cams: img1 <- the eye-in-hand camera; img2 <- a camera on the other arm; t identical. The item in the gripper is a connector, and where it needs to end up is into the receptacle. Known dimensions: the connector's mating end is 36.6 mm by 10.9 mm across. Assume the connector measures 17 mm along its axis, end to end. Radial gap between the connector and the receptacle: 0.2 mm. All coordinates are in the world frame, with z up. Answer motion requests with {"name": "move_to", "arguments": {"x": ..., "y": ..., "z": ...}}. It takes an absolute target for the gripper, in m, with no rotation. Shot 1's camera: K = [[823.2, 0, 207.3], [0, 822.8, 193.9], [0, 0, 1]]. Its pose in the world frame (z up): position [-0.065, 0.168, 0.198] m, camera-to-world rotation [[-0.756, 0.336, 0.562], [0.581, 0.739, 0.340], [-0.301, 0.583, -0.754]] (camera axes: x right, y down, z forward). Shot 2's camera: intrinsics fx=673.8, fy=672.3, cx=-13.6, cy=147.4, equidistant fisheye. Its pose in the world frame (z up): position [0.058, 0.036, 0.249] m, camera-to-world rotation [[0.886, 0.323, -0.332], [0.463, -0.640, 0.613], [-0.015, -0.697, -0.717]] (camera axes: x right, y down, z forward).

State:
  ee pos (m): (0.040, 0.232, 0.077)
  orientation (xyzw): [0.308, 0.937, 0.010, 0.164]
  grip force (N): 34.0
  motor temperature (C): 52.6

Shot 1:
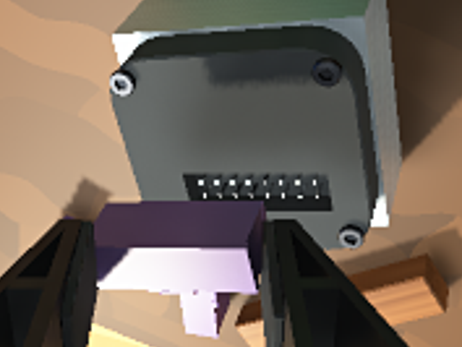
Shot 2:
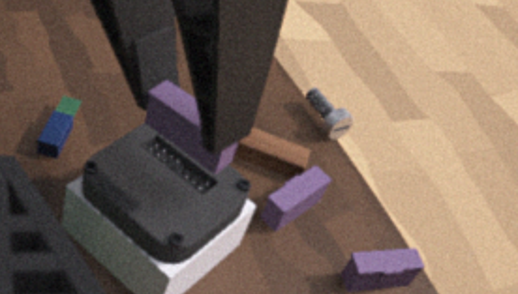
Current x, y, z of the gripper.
(0.040, 0.232, 0.077)
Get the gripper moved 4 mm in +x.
{"name": "move_to", "arguments": {"x": 0.044, "y": 0.232, "z": 0.077}}
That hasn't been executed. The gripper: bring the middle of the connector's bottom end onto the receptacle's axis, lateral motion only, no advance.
{"name": "move_to", "arguments": {"x": 0.038, "y": 0.244, "z": 0.077}}
